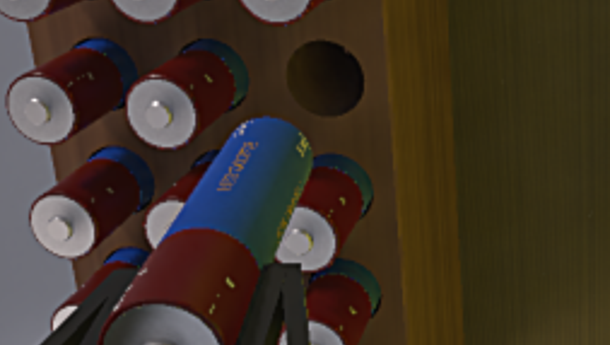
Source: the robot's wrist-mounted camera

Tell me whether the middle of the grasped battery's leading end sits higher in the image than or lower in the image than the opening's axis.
lower

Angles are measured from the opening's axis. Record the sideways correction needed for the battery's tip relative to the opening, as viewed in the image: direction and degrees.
Right, 10°

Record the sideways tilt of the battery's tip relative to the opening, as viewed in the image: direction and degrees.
Left, 10°

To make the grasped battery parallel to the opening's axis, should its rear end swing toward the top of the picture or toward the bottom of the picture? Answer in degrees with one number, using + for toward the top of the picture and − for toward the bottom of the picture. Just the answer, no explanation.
0
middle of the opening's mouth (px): [325, 79]
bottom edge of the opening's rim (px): [327, 117]
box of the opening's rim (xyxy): [285, 40, 364, 117]
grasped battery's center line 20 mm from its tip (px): [236, 217]
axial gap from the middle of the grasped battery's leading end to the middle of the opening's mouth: 26.9 mm
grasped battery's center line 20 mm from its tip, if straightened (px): [214, 216]
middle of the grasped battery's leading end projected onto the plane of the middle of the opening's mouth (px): [324, 96]
